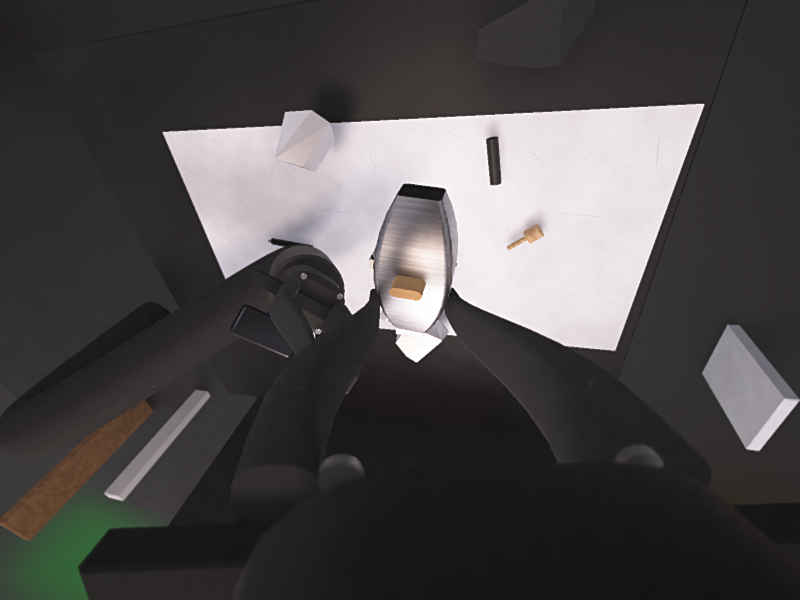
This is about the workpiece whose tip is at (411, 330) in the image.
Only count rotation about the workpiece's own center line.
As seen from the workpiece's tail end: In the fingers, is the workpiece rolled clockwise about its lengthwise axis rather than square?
Yes
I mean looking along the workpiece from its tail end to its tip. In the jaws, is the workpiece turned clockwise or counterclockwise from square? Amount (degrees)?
Clockwise, 16 deg
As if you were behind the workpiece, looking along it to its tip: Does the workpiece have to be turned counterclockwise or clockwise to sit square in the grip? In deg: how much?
Counterclockwise, 16 deg
